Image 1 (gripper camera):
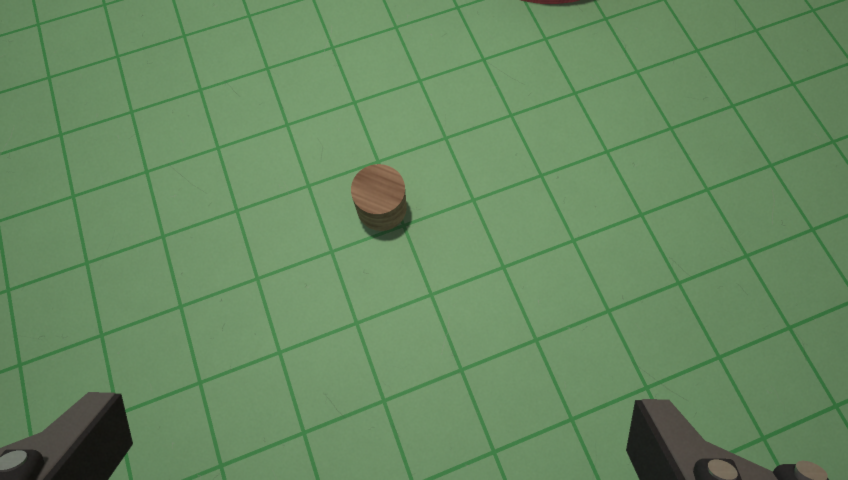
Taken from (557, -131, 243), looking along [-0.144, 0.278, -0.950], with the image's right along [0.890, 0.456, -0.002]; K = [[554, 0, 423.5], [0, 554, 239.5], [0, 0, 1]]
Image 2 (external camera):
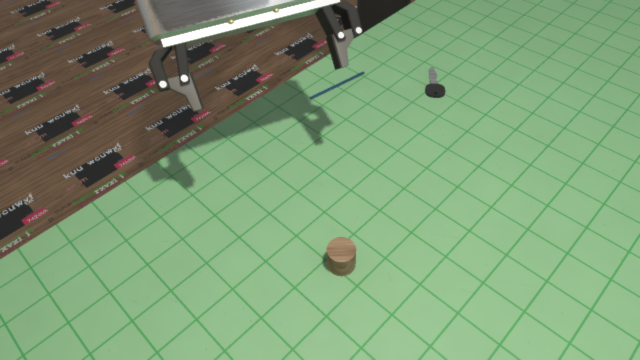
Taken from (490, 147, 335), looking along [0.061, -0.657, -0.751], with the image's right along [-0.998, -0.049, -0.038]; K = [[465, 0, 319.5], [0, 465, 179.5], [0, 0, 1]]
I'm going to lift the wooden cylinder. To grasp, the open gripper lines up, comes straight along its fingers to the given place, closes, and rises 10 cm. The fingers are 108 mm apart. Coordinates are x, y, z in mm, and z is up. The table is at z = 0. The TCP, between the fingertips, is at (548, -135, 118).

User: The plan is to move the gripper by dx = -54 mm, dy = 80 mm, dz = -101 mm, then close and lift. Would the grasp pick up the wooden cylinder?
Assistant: Yes.

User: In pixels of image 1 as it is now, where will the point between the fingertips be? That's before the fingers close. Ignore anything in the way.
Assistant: (376, 194)

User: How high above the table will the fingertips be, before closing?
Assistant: 17 mm

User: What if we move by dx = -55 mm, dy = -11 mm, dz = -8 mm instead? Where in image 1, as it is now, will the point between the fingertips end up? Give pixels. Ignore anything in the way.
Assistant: (154, 353)

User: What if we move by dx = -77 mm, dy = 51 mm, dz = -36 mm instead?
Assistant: (254, 159)
